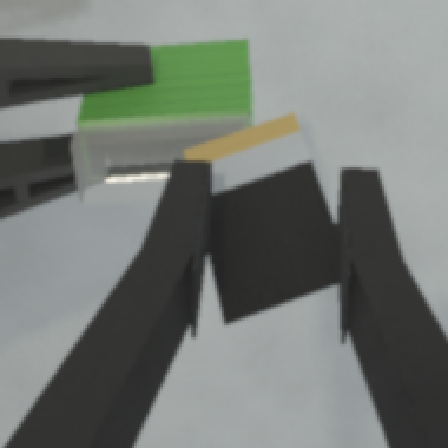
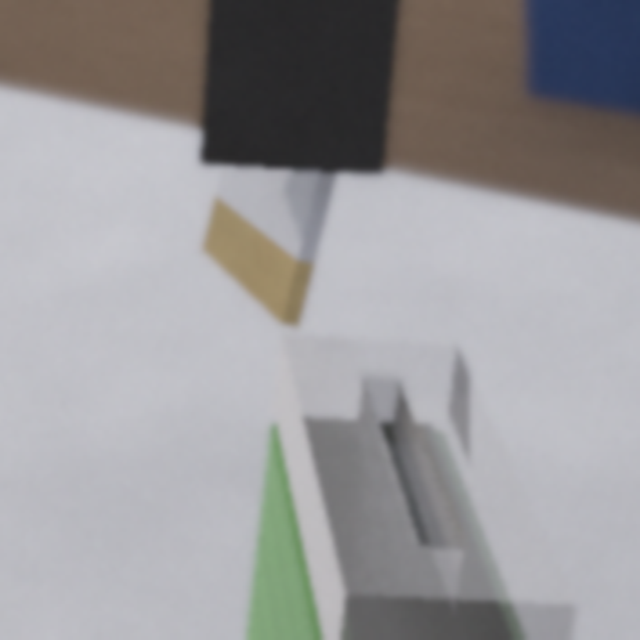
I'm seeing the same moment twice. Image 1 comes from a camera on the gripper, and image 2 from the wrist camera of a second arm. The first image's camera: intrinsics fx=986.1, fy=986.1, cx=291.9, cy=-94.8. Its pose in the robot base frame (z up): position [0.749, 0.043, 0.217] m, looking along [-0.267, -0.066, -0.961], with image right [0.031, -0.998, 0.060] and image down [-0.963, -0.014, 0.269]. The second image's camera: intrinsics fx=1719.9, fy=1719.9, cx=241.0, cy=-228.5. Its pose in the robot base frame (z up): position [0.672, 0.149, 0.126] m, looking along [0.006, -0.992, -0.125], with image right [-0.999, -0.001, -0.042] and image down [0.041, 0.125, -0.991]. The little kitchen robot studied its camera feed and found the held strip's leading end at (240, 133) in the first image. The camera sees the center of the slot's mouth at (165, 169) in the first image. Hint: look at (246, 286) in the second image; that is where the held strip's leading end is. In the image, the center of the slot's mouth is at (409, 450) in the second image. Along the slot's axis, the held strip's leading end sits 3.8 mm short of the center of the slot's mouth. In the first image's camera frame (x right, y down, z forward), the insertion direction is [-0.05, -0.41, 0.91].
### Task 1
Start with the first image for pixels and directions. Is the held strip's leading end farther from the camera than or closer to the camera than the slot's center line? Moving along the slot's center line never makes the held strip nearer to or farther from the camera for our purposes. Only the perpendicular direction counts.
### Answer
closer
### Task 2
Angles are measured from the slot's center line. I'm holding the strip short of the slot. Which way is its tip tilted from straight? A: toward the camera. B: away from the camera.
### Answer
A
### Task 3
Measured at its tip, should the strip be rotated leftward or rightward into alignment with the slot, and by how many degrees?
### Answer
Rightward, 12°
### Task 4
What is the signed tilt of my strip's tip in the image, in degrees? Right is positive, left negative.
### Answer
-12°
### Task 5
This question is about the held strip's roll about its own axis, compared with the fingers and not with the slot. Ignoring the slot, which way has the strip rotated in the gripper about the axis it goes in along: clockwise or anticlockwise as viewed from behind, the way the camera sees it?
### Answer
anticlockwise
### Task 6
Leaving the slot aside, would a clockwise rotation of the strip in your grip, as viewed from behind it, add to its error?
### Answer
No
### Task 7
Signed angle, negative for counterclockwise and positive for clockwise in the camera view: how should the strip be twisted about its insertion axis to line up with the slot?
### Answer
10°
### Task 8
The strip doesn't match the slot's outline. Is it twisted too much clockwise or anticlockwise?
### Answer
anticlockwise
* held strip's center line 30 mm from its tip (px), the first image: (288, 296)
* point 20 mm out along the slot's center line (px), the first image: (156, 260)
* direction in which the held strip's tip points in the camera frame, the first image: [-0.26, -0.53, 0.81]
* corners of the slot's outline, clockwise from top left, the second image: (363, 371), (399, 374), (463, 545), (420, 543)
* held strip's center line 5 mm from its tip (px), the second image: (265, 211)
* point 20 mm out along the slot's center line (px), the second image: (450, 126)
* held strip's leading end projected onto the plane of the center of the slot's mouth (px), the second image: (240, 341)
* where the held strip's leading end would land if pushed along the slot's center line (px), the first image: (239, 118)
